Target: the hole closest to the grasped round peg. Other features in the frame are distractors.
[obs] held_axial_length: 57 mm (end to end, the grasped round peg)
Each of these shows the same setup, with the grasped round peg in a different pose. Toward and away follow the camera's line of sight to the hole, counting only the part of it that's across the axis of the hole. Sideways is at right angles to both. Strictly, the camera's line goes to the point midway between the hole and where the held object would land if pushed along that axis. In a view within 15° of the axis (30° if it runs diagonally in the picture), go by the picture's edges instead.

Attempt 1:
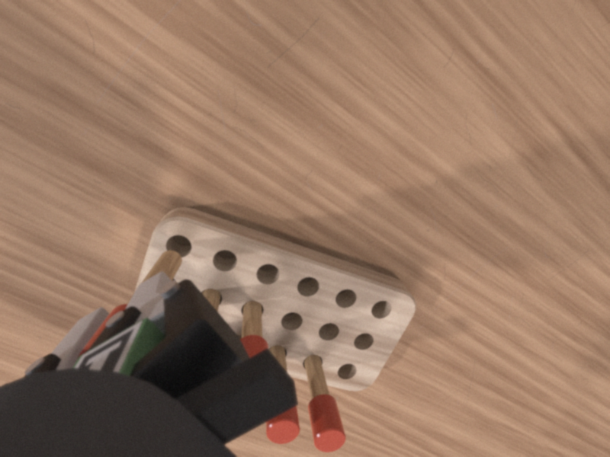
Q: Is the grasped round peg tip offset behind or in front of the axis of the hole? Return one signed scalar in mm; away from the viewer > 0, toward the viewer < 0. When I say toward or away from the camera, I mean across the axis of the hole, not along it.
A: 3.1

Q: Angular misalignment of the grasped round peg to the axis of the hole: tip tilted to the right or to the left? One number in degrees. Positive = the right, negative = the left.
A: 2

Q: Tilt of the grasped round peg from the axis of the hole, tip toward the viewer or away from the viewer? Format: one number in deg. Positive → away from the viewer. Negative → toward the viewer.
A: -5

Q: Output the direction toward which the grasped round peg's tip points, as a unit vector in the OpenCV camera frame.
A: [-0.06, -0.39, 0.92]

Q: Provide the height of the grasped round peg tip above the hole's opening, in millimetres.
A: 6.8 mm

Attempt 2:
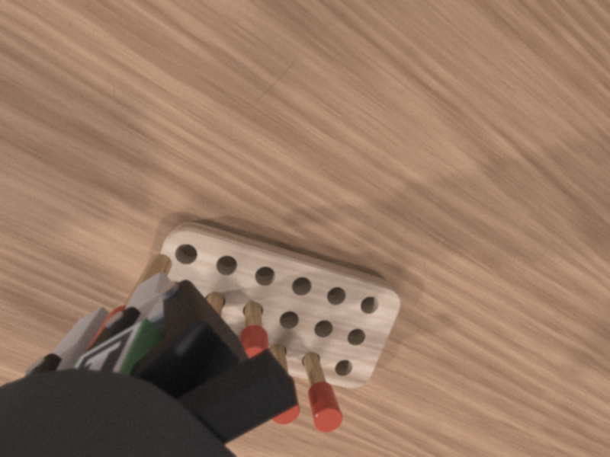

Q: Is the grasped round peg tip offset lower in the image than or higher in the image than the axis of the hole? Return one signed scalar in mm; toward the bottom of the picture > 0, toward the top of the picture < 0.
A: -5.0

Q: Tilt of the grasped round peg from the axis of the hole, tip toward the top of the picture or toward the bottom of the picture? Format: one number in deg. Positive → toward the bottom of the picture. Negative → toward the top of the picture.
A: -8

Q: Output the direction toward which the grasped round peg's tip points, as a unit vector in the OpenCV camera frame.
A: [-0.15, -0.37, 0.92]

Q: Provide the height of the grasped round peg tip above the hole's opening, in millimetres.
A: 26.5 mm

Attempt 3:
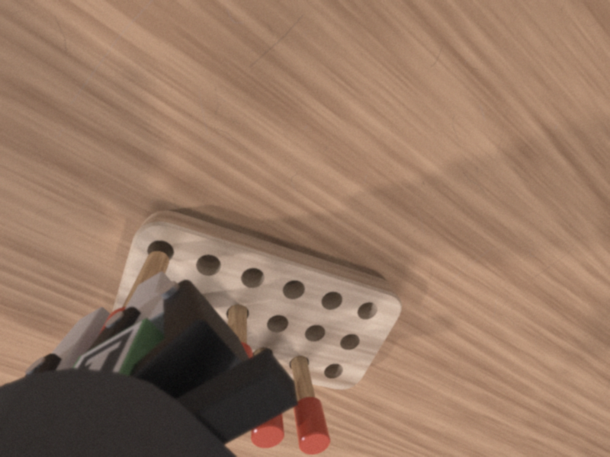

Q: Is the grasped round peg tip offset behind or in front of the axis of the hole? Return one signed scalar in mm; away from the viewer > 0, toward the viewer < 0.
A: 1.4

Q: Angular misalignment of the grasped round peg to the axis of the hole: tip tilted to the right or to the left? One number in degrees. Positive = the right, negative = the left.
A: -2

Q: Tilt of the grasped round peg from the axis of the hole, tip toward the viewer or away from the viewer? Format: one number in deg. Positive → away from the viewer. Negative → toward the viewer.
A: -1

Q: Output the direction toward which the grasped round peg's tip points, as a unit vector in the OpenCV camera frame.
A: [-0.18, -0.40, 0.90]

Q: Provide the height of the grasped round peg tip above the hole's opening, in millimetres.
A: 4.4 mm

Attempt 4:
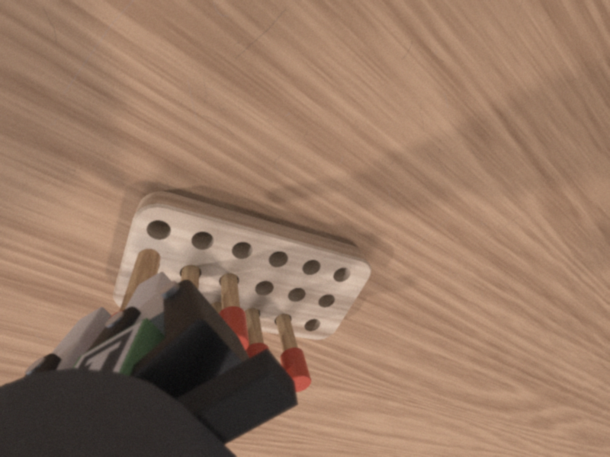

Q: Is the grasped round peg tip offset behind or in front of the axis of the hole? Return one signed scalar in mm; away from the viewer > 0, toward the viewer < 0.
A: -1.0

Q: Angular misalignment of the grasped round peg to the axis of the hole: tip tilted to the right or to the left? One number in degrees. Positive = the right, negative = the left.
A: 0

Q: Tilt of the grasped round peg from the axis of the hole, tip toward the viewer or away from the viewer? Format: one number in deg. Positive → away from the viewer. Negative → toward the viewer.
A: 3

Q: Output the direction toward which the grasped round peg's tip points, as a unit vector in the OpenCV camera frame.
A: [-0.25, -0.45, 0.86]

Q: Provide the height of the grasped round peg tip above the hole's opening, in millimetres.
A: 23.7 mm

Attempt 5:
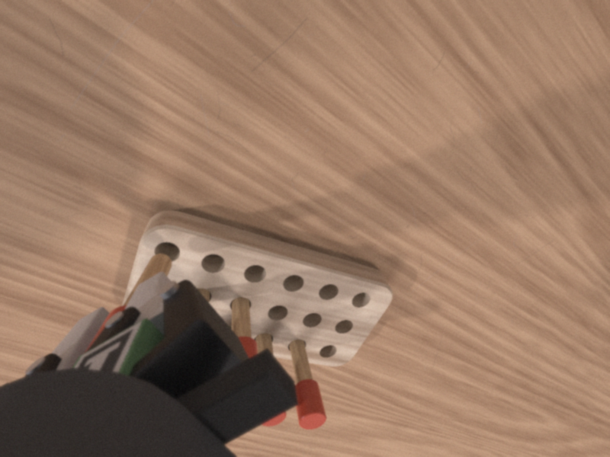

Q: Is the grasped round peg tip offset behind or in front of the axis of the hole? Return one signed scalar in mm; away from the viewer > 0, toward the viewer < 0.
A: -0.9

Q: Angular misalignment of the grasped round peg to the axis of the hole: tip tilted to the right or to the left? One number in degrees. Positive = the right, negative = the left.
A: 5

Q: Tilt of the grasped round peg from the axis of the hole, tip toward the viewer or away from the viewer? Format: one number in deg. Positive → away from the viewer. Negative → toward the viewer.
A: 7

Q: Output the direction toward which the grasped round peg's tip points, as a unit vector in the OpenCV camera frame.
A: [-0.15, -0.37, 0.92]

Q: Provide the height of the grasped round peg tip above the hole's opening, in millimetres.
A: 9.5 mm

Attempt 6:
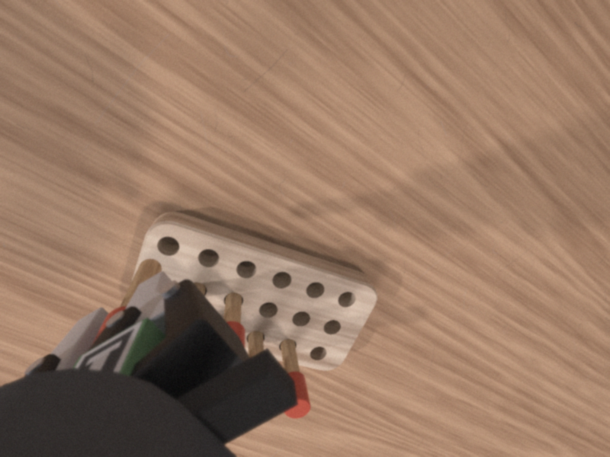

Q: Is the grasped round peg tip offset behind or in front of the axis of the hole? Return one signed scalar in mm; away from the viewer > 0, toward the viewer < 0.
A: -3.5

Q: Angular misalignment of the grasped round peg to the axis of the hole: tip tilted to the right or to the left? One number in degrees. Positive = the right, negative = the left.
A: -3

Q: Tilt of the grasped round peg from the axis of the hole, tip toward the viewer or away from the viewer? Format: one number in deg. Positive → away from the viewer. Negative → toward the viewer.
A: 5

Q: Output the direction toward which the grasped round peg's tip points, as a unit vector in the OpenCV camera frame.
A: [-0.24, -0.33, 0.91]

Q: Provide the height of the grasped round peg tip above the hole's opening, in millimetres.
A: 30.1 mm

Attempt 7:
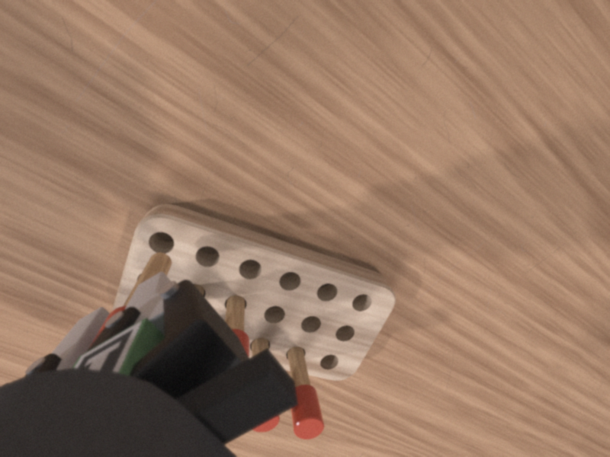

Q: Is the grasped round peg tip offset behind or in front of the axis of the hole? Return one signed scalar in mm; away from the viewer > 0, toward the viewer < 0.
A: 1.8

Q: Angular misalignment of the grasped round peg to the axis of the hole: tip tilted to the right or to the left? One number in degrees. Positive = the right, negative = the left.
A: 0

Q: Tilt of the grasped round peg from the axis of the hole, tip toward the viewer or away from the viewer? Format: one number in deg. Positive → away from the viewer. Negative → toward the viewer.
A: 0

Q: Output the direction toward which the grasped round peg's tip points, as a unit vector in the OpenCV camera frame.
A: [-0.15, -0.38, 0.91]

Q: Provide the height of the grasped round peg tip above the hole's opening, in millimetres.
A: 11.1 mm

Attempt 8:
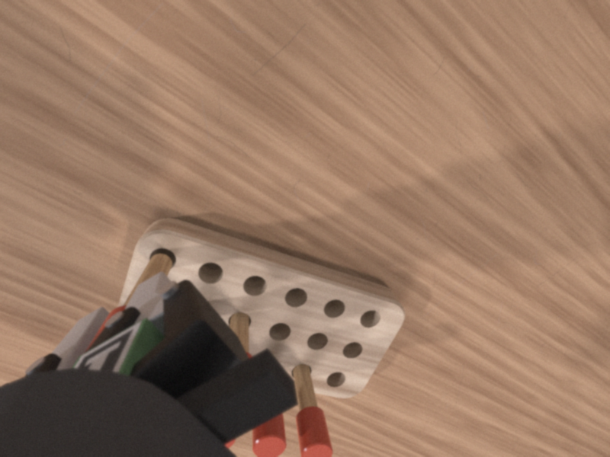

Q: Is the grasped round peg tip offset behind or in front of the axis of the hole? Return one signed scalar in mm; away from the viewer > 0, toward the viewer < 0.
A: 0.0

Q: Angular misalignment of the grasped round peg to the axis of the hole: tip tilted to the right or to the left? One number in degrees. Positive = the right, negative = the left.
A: 0

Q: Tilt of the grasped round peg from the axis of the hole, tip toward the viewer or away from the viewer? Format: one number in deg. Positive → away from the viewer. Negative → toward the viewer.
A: 0

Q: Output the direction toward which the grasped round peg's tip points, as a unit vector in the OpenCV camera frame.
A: [-0.15, -0.37, 0.92]

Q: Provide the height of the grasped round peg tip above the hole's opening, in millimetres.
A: 2.7 mm
